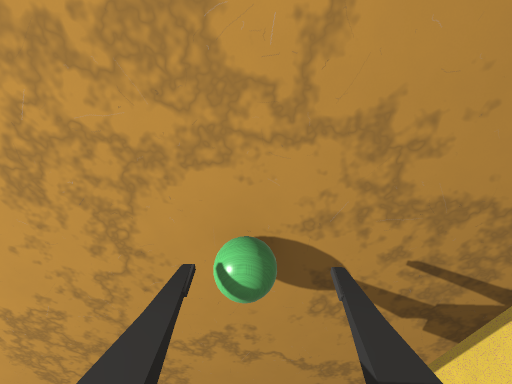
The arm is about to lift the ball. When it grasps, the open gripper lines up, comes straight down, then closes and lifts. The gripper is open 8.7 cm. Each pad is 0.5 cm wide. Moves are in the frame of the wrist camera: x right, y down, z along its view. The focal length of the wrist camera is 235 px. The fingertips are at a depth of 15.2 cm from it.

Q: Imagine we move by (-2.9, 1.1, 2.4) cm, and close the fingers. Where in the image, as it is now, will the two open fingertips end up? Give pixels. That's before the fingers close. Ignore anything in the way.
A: (165, 271) and (281, 273)

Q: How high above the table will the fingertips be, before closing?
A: 2.7 cm

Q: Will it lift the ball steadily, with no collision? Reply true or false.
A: true

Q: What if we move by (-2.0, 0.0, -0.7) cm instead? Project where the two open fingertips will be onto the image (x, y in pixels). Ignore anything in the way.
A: (160, 269) and (300, 272)

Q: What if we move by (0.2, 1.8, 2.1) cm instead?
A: (205, 282) and (324, 284)

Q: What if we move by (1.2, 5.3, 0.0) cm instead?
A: (214, 348) and (349, 352)
